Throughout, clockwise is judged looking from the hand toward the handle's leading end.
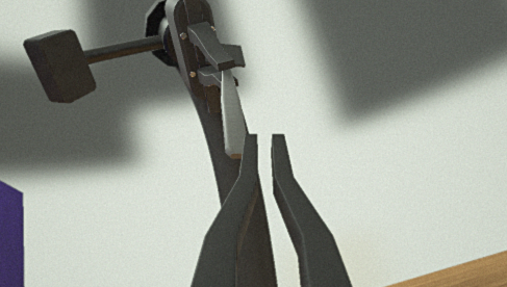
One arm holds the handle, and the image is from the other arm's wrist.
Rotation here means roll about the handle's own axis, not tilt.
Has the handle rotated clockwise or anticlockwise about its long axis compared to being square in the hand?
Anticlockwise
